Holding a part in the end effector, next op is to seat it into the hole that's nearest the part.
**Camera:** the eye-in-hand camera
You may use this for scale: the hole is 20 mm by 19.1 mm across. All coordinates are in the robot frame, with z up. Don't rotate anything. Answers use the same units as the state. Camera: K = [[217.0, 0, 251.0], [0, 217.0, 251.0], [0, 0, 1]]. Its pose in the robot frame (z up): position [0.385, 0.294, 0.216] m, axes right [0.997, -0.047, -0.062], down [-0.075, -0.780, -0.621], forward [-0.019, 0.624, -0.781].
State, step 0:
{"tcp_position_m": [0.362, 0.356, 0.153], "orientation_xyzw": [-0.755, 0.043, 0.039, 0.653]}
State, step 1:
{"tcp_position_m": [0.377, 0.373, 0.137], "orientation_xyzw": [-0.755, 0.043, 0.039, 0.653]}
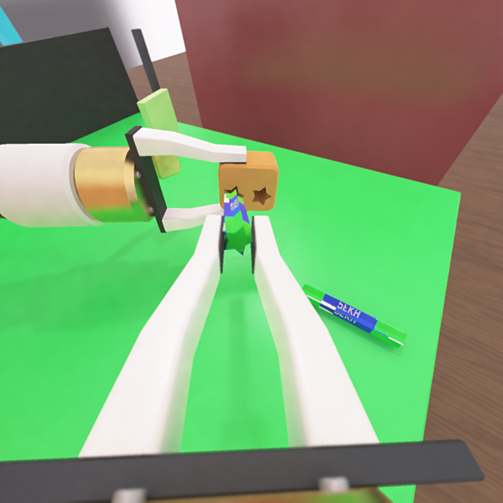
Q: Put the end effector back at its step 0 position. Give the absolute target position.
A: [0.362, 0.356, 0.153]
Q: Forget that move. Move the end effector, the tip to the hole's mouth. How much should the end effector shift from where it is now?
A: [0.000, 0.011, -0.005]
